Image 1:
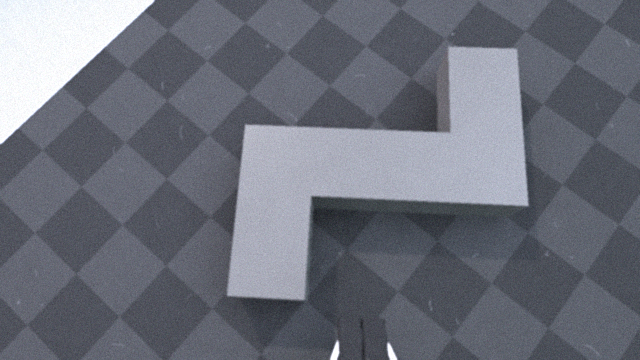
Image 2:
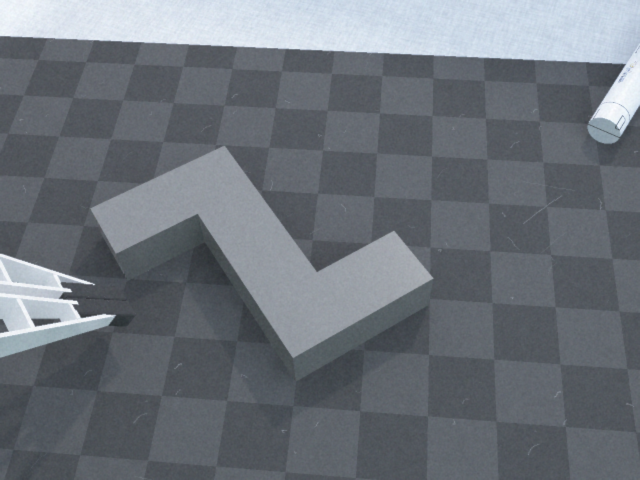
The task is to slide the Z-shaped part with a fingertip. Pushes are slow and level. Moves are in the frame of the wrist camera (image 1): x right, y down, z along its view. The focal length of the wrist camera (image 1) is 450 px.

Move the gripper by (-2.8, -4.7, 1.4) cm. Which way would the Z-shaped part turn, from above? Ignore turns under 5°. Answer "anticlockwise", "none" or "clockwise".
clockwise

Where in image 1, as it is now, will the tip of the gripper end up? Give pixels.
(287, 194)
